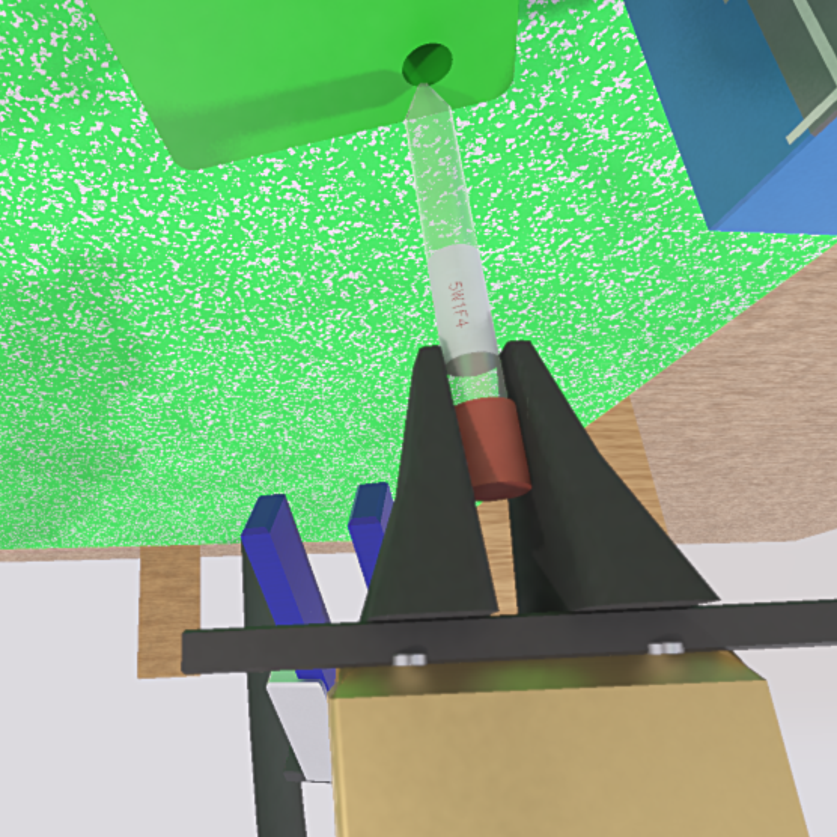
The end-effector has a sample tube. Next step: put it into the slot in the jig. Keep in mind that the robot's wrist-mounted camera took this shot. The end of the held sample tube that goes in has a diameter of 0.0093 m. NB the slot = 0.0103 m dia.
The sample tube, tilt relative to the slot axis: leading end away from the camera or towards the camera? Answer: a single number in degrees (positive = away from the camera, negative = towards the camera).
0

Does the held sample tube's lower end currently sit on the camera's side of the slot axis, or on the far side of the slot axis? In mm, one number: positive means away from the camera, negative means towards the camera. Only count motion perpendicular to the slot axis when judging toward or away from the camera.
3

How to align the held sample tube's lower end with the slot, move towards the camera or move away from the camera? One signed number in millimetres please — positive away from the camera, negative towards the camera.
-3

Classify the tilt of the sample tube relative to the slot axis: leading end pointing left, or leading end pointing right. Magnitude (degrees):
0 deg
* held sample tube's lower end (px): (422, 87)
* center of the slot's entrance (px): (427, 65)
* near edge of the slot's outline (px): (423, 44)
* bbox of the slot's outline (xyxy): [402, 43, 452, 86]
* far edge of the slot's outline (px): (430, 85)
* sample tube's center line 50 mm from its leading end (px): (458, 290)
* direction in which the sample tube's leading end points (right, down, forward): [-0.05, -0.92, 0.39]
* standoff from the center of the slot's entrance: 2 mm
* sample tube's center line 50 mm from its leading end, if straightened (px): (460, 290)
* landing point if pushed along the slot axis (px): (421, 79)
